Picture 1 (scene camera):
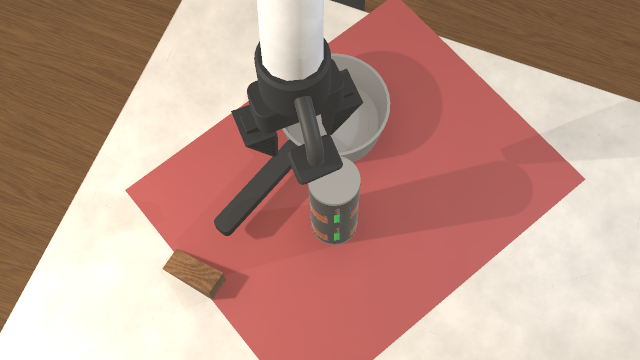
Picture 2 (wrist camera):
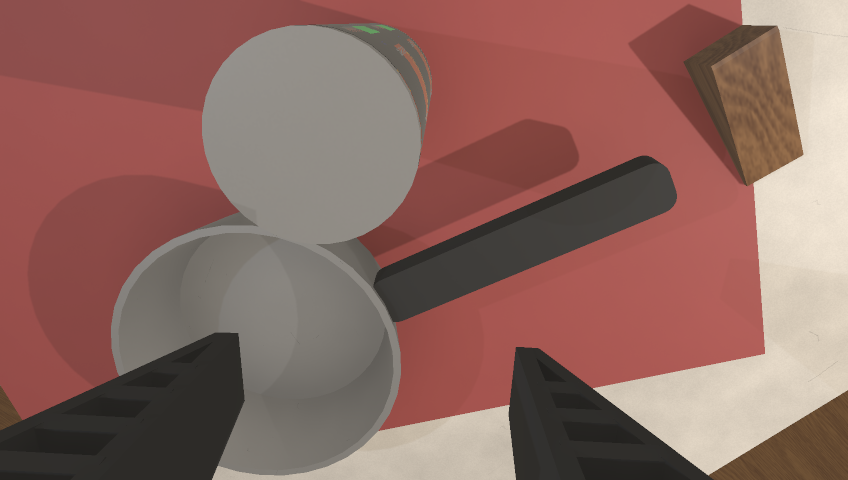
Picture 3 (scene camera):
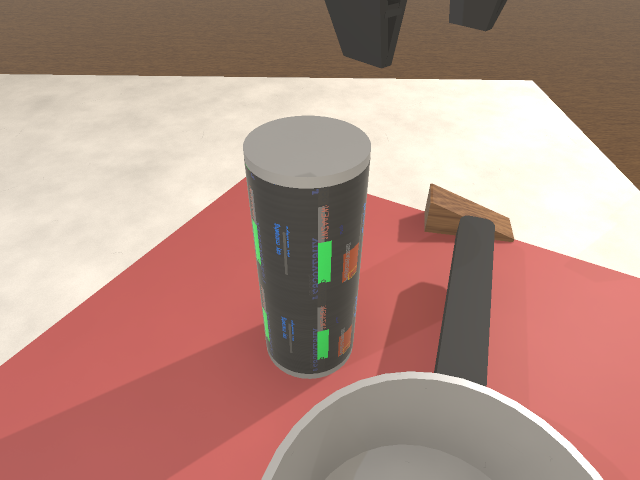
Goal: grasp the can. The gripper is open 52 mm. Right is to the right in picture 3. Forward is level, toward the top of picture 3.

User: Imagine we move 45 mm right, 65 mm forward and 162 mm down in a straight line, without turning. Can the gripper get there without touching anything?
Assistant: No
